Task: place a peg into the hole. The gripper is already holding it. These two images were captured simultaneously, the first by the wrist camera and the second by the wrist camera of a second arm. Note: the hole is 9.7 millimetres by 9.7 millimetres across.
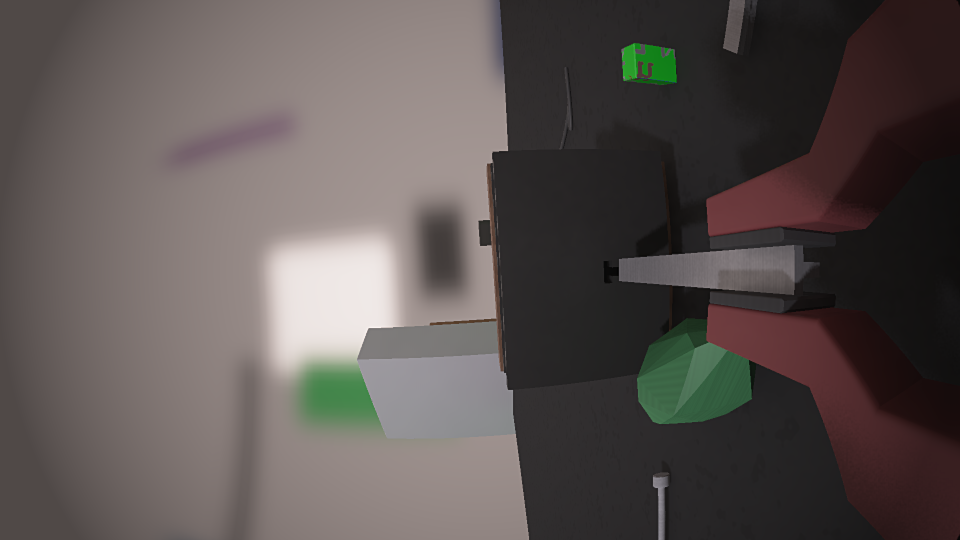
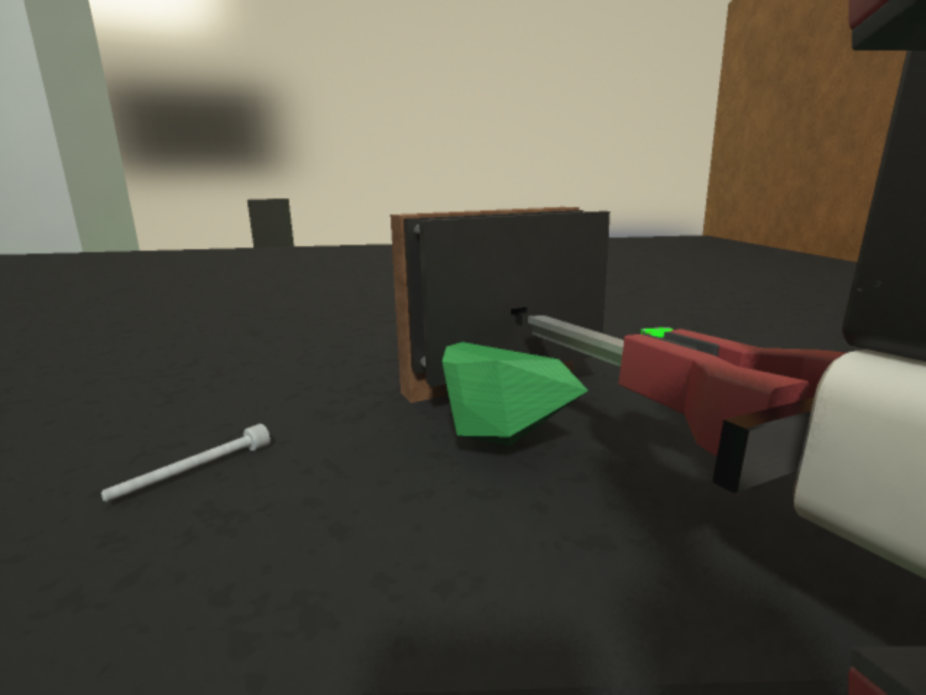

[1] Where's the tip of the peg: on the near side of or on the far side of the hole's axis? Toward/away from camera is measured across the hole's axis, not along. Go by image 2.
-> Far side

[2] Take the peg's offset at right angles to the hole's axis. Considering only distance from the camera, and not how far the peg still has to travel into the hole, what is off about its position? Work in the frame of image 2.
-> It is too far from the camera

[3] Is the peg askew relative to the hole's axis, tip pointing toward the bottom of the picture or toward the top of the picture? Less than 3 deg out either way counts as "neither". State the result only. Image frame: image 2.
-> neither

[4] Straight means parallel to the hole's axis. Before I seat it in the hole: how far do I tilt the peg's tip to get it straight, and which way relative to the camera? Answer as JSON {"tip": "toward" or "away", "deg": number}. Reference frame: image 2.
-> {"tip": "away", "deg": 4}

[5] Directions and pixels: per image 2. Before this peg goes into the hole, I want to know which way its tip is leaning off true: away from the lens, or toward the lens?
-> Toward the lens

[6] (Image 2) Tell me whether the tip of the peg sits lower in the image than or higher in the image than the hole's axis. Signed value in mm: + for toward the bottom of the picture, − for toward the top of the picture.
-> 0.6

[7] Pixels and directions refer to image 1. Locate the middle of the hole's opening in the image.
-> [614, 271]

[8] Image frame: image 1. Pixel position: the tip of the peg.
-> [628, 269]

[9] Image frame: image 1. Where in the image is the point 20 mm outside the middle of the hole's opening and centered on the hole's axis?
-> [633, 275]

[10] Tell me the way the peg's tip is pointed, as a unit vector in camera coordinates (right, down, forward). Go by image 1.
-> [0.00, 0.00, 1.00]

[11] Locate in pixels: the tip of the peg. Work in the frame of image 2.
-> [535, 324]

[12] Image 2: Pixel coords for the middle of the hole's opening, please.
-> [519, 317]

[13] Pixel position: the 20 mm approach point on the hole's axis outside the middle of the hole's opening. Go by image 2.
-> [541, 326]

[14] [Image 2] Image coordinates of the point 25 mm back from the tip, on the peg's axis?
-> [569, 336]

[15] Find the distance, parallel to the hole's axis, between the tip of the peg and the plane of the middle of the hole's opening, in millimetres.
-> 12.3 mm

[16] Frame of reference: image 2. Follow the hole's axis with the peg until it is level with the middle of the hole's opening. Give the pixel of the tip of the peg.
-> [521, 319]

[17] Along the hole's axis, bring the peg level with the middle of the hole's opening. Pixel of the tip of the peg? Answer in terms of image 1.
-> [617, 267]

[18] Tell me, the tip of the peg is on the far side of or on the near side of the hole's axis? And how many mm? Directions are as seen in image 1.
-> 1.0 mm to the far side

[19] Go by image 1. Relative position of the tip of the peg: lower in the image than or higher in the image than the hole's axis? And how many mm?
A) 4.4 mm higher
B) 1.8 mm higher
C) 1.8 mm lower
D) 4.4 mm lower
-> B

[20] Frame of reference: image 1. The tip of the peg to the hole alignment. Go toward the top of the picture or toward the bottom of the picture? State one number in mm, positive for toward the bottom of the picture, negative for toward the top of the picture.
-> 1.8
